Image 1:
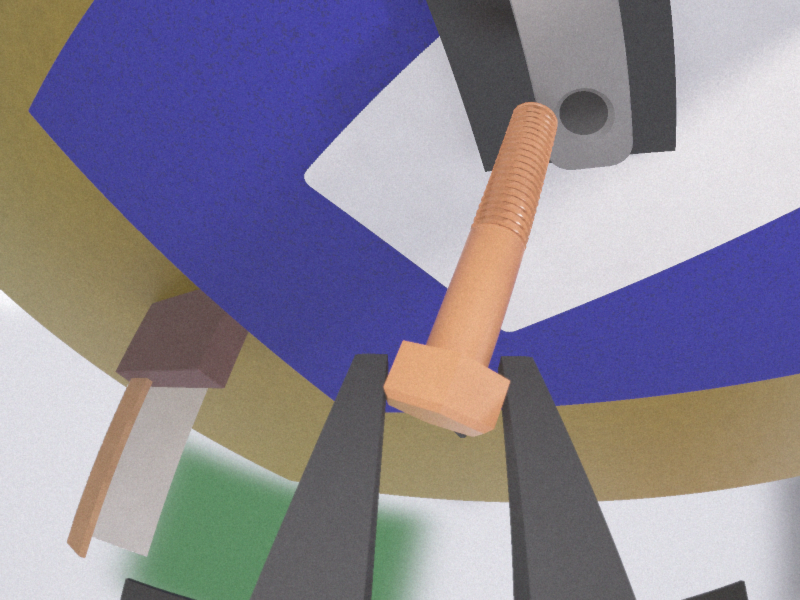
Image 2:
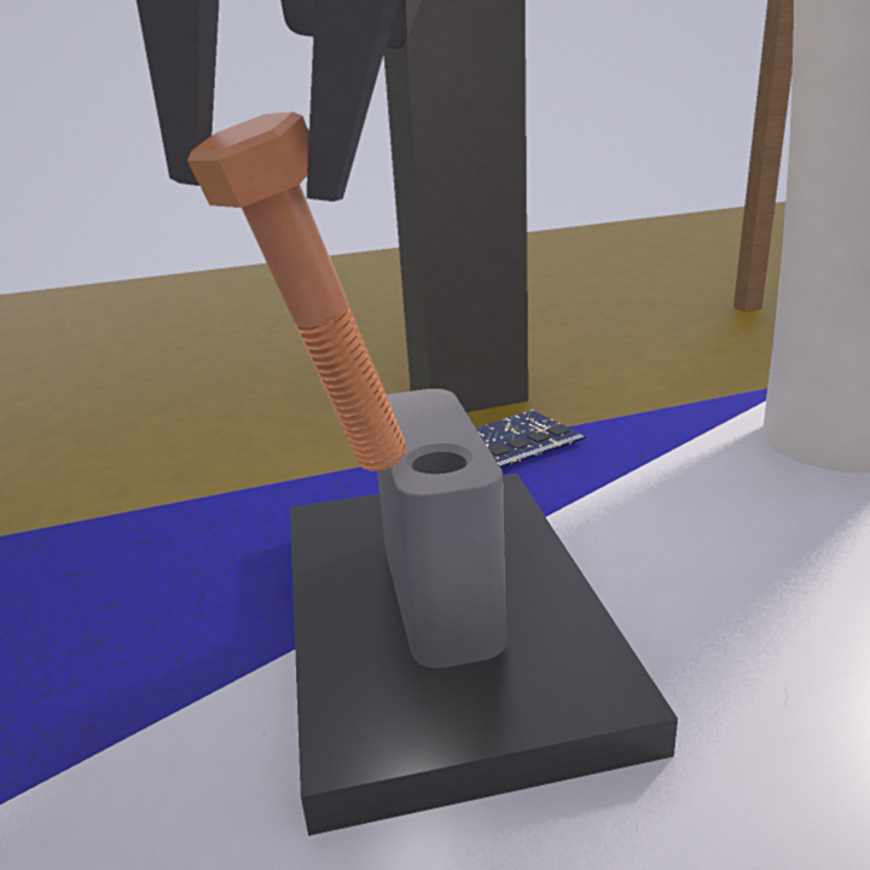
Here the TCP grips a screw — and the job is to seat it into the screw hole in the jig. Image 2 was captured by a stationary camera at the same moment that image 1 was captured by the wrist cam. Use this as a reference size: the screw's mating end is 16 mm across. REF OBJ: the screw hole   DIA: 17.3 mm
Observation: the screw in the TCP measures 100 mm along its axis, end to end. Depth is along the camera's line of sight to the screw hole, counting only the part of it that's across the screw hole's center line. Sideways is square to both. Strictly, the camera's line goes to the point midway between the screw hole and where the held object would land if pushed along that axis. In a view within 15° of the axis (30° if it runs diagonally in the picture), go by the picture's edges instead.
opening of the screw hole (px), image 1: (584,116)
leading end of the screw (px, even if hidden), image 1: (535,119)
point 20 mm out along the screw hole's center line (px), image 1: (594,146)
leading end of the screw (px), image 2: (383,455)
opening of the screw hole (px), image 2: (438,458)
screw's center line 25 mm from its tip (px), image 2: (355,391)
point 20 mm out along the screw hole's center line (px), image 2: (435,398)
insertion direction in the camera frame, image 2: [0.06, 0.91, 0.42]
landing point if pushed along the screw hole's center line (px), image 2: (384,462)
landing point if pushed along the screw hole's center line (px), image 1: (535,116)

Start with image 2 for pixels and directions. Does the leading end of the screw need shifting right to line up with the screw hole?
yes

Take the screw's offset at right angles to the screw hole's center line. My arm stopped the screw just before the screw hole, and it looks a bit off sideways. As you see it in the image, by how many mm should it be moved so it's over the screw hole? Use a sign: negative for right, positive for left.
-17.1 mm

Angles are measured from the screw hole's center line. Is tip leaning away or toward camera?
away

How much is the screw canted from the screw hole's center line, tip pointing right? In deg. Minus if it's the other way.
14

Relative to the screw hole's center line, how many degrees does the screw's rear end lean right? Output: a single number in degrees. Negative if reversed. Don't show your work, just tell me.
-14
